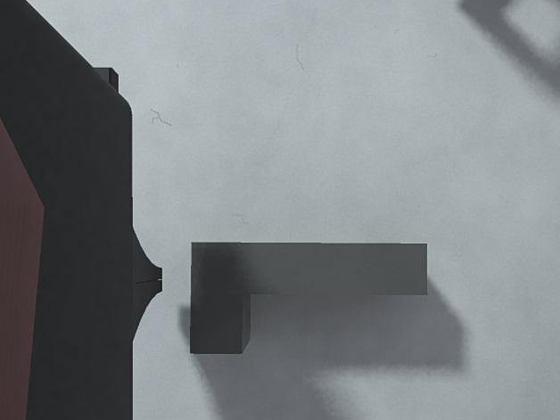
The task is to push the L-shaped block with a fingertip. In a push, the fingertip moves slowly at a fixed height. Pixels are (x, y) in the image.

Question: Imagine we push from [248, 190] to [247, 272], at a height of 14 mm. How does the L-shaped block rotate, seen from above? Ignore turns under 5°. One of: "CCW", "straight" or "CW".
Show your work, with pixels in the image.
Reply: In the image, it goes mostly down.
The center of mass is at [290, 278].
The push's line passes left of the center of mass.
Pushing down, left of the center of mass, turns it counterclockwise.
Answer: CCW
